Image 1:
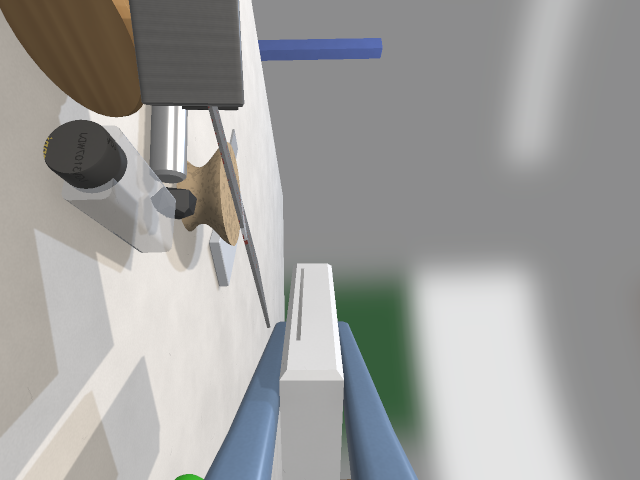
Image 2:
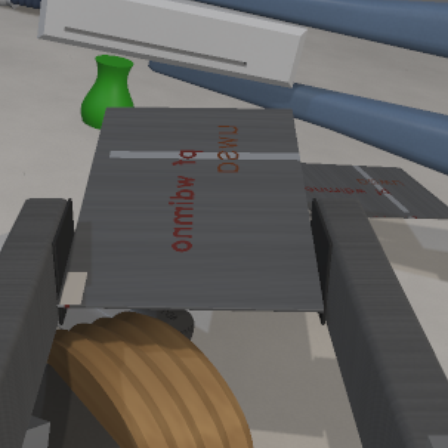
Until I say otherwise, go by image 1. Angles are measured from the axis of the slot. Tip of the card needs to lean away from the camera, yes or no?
Yes
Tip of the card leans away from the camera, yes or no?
No
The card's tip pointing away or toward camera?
toward
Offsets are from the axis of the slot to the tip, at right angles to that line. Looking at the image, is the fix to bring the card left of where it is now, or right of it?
The fix is to bring it right.
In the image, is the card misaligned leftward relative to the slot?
Yes
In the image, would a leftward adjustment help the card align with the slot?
No
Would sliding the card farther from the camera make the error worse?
No
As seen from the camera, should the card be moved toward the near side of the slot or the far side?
far
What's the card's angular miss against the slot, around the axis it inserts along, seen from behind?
11.8 degrees counterclockwise
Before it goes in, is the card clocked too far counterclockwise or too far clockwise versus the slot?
counterclockwise
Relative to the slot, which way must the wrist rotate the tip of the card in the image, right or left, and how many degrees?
Left, 11.2 degrees
